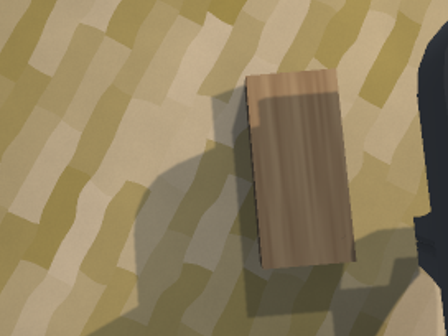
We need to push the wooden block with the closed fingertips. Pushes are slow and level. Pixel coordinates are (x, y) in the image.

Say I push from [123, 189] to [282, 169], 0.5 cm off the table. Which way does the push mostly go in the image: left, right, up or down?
right

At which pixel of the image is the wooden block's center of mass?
[296, 167]

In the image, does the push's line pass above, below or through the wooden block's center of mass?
Through it

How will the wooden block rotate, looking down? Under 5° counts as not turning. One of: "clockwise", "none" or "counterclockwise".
none
